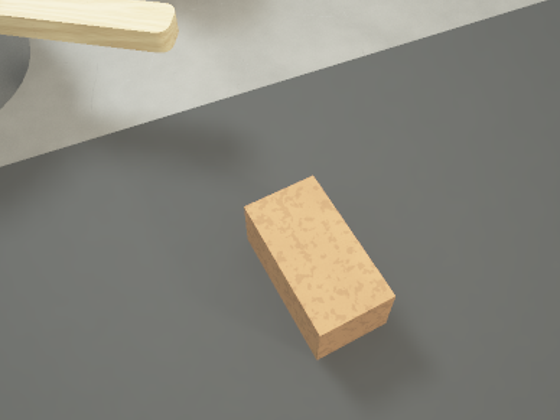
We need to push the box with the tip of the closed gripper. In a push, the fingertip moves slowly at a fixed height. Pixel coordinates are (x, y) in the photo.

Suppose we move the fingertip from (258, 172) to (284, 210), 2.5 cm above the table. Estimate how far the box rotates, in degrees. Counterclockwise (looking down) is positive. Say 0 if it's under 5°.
0

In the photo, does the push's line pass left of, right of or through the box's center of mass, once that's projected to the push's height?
Through it

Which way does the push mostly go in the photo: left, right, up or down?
down
